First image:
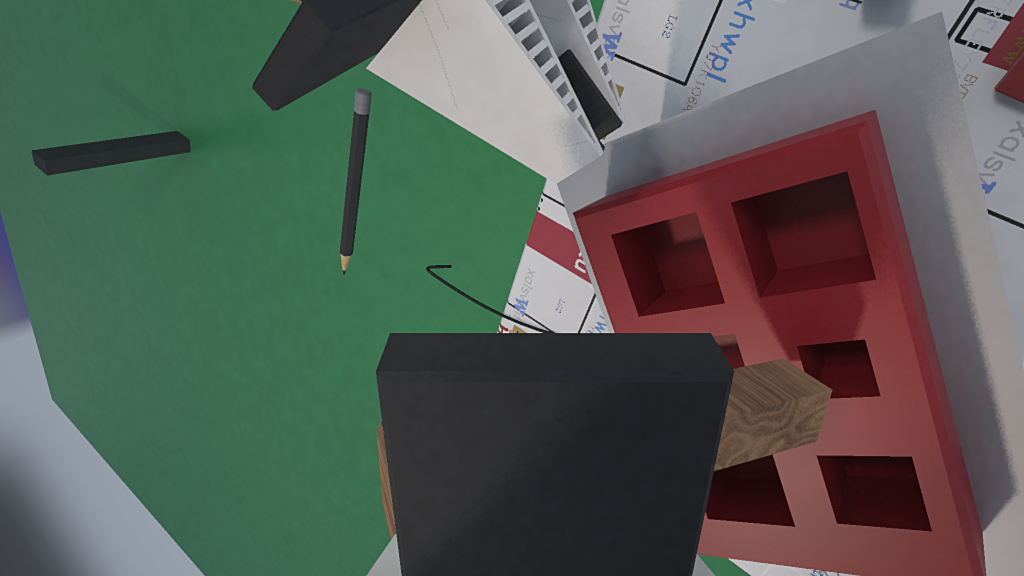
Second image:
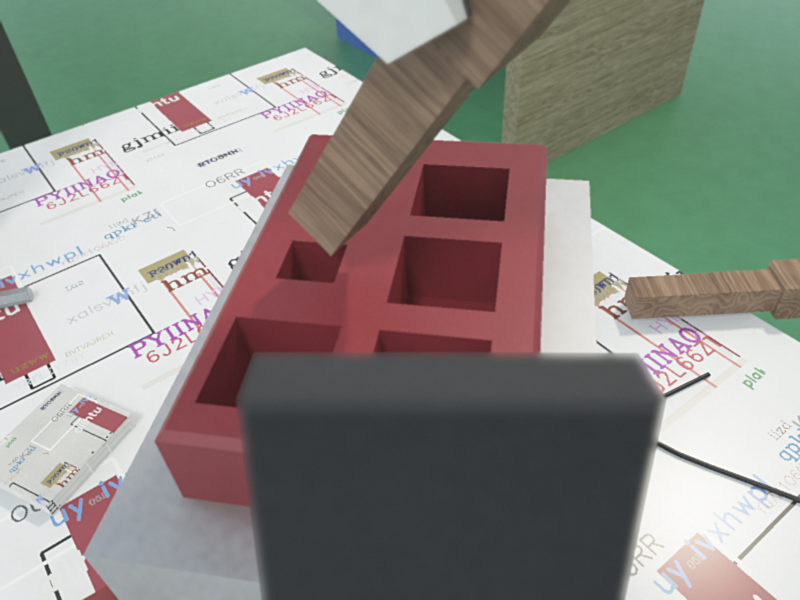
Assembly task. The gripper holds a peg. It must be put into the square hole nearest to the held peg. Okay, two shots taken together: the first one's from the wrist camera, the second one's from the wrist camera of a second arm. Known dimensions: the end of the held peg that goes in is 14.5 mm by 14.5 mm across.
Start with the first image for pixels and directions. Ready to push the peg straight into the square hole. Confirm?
Not yet. Swing the peg's back end 34 degrees right, pivoting on its leading end. Roll it 25 degrees counterclockwise, as seen from its back end. Shift the peg 5.8 mm right and 2.6 mm closer to the camera. Then guide it straight in.
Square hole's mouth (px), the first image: [837, 370]
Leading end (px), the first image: [799, 398]
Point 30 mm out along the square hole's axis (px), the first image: [819, 433]
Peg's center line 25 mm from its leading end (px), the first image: [715, 419]
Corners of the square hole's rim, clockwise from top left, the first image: [796, 346], [865, 339], [880, 396], [812, 399]
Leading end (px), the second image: [328, 218]
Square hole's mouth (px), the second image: [312, 261]
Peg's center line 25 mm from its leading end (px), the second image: [365, 163]
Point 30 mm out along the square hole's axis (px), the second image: [294, 163]
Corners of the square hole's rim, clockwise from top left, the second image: [292, 240], [347, 244], [334, 283], [275, 278]
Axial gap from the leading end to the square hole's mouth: 14.8 mm
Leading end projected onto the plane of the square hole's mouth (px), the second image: [335, 263]
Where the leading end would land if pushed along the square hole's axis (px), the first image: [809, 371]

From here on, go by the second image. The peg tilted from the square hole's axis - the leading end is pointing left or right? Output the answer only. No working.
Left

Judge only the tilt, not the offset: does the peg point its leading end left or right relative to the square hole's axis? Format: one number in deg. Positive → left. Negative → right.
22

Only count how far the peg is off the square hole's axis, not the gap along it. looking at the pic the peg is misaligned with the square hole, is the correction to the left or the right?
to the left

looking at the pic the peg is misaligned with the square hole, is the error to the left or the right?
to the right
